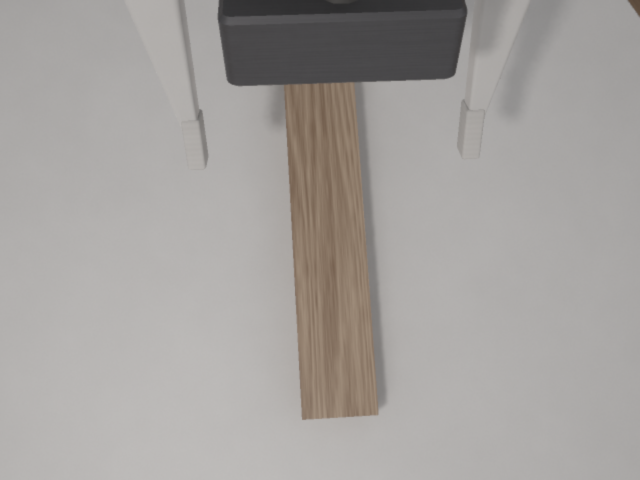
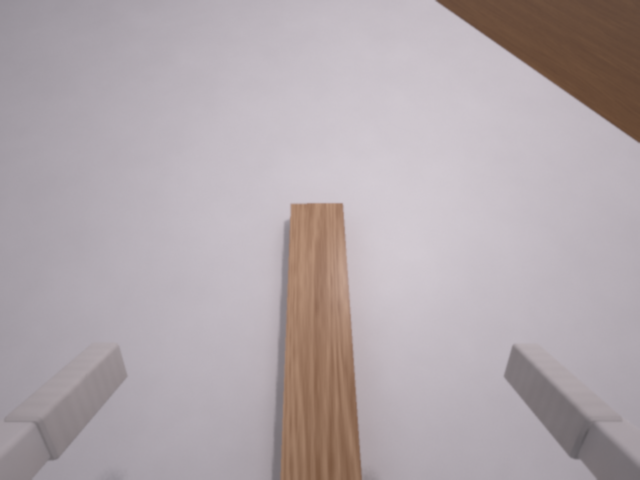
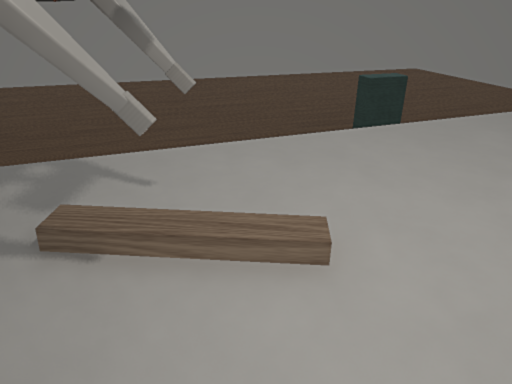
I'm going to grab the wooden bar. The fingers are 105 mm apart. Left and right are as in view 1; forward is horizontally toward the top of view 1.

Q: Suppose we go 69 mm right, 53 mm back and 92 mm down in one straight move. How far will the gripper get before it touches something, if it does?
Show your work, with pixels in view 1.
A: Path of the gripper's tip: [333, 157] to [458, 303]
Height above the table: 107 mm to 16 mm
After 118 mm, a finger hits the wooden bar at [340, 291].
Answer: About 118 mm
